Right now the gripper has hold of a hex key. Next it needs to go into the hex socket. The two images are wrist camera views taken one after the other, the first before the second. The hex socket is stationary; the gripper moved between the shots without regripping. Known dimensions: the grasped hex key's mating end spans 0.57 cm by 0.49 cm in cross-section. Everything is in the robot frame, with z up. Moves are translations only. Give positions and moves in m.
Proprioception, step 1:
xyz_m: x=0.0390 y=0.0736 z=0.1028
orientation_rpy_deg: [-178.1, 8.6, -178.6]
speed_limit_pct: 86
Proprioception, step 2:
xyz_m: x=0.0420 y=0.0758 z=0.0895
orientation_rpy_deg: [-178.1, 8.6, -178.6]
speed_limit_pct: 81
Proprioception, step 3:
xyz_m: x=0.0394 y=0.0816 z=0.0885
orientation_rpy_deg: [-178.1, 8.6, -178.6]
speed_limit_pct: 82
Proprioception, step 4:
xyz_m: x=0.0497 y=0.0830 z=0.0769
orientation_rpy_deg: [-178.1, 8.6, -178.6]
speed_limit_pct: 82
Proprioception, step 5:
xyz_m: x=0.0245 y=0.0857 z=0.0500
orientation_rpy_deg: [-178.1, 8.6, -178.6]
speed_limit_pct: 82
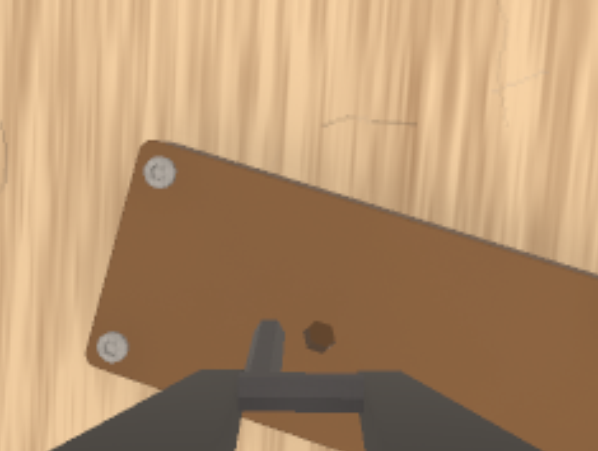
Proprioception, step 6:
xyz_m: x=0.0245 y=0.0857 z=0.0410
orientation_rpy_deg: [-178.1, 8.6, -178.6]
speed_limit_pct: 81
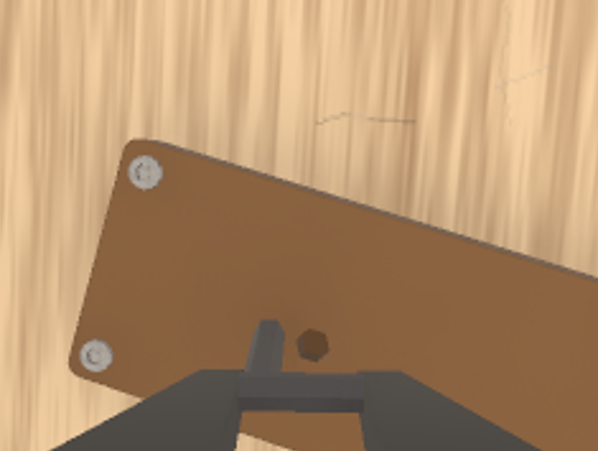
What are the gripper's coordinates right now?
x=0.0245 y=0.0857 z=0.0410
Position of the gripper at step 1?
x=0.0390 y=0.0736 z=0.1028
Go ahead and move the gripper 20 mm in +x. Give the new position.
x=0.0445 y=0.0857 z=0.0410
